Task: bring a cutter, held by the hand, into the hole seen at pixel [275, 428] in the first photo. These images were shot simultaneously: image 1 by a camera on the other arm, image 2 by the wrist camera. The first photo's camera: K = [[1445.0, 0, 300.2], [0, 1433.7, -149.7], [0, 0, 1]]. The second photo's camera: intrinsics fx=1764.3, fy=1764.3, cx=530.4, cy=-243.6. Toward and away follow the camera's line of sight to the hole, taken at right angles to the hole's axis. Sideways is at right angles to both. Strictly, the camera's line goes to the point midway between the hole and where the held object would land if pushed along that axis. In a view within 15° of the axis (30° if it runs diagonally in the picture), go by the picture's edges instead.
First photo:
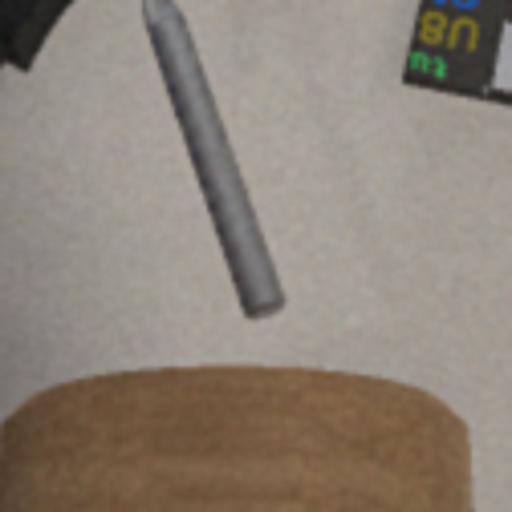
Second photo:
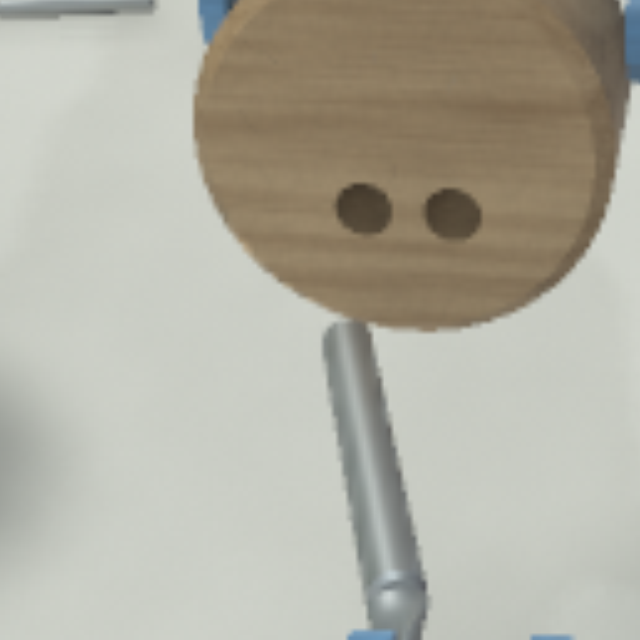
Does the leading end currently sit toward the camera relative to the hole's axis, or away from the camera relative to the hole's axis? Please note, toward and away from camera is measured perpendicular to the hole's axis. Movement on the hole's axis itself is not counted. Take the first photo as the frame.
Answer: away
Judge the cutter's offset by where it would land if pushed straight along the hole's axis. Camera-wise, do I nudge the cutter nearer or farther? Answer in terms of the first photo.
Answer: nearer
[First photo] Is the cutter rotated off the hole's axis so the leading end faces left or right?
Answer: right
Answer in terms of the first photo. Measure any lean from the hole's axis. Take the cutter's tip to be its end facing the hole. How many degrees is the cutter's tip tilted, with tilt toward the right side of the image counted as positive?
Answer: 20°
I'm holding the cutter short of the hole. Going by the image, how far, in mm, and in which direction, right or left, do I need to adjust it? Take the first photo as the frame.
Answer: 1 mm, right
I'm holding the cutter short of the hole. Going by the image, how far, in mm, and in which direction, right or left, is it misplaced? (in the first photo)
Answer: 1 mm, left
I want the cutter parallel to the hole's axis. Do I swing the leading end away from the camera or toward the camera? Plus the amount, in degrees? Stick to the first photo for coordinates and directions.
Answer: 1 degree toward
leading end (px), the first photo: (267, 313)
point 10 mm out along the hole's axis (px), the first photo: (276, 295)
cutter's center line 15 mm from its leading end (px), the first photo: (209, 148)
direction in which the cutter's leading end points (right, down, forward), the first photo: [0.35, 0.81, -0.48]
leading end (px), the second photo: (346, 338)
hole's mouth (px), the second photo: (364, 209)
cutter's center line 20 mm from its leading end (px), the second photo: (380, 515)
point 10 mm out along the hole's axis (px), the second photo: (332, 281)
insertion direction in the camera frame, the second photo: [0.14, -0.28, 0.95]
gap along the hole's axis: 10 mm
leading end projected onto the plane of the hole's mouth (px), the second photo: (376, 264)
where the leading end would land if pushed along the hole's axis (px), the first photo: (266, 440)
